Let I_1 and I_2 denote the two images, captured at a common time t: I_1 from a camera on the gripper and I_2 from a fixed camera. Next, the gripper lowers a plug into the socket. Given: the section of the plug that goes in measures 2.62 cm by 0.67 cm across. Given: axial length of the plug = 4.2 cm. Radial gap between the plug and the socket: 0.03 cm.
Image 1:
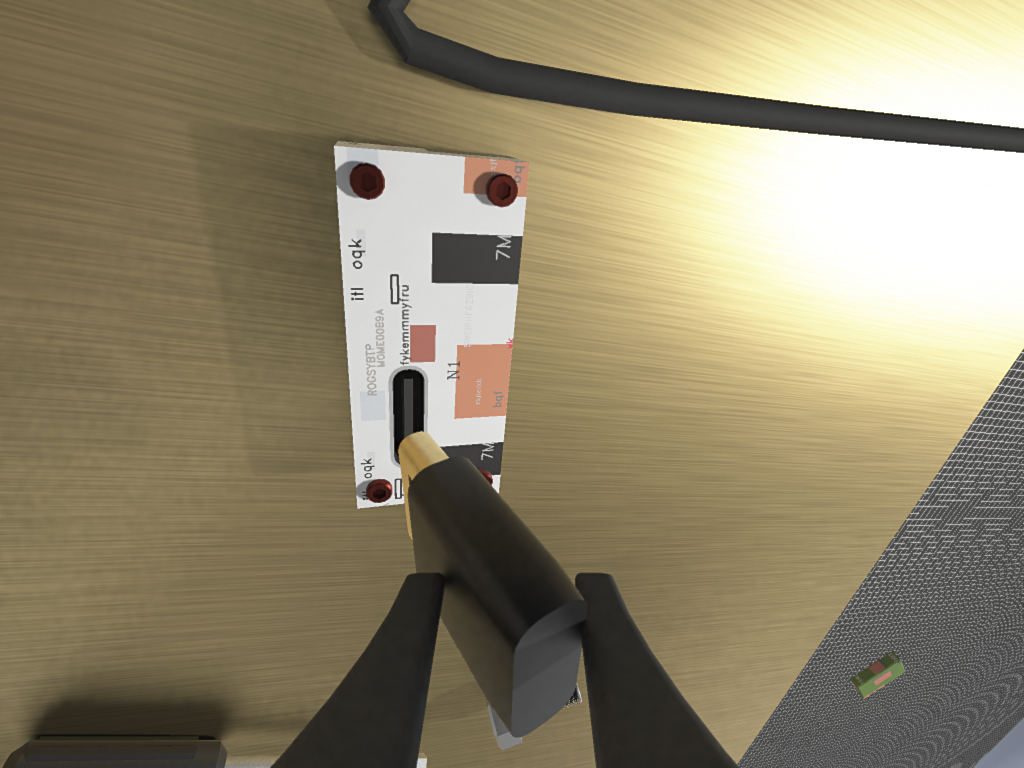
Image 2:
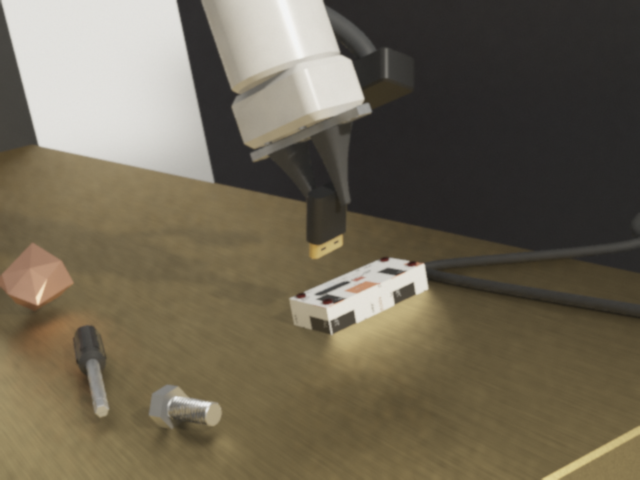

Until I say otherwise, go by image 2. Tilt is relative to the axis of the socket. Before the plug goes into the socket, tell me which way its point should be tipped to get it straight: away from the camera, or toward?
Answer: Toward
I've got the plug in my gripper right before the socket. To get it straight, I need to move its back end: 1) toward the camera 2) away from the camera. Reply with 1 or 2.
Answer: 2
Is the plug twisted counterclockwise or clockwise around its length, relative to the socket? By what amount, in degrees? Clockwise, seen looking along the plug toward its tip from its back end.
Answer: counterclockwise, 5°
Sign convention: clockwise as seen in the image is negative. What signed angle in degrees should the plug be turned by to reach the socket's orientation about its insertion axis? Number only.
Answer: -5
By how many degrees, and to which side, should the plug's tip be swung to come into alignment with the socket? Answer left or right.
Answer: 10 degrees, right
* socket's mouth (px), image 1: [408, 419]
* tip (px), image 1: [419, 486]
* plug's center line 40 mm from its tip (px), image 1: [537, 657]
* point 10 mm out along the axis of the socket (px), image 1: [412, 443]
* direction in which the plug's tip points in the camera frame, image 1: [-0.55, -0.44, 0.71]
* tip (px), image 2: [325, 250]
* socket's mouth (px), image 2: [332, 288]
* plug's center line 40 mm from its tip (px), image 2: [327, 193]
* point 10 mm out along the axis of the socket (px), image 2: [330, 273]
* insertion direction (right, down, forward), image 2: [0.17, 0.95, 0.26]
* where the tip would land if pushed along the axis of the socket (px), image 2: [332, 288]
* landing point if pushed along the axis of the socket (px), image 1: [409, 419]
